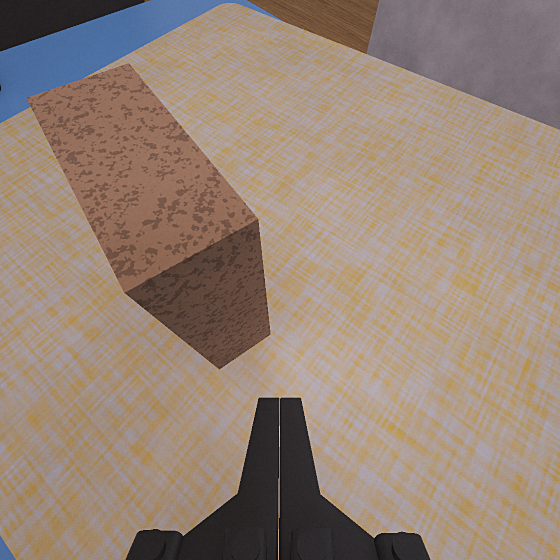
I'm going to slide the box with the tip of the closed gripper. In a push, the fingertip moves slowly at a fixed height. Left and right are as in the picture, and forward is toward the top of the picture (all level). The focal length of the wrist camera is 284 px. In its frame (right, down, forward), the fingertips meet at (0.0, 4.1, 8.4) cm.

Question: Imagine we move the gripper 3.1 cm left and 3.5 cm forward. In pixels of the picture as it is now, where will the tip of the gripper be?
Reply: (192, 306)

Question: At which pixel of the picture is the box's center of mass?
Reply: (184, 250)

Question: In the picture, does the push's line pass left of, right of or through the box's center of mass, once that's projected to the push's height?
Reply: Left of it

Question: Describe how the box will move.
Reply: It slides, and turns clockwise by about 15° (seen from above).

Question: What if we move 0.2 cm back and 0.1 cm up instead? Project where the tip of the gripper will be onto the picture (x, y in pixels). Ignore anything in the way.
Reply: (279, 426)

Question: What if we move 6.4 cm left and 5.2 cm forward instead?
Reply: (110, 264)

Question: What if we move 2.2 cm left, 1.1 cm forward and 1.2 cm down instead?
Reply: (216, 381)
